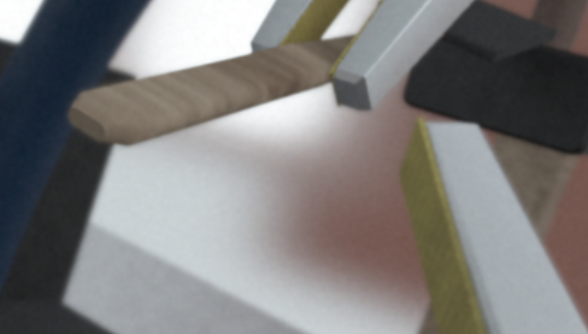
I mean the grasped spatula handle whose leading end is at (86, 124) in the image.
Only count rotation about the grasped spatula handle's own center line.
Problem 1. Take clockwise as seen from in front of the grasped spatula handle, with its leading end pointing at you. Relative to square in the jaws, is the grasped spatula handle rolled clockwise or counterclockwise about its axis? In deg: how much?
clockwise, 8.7°
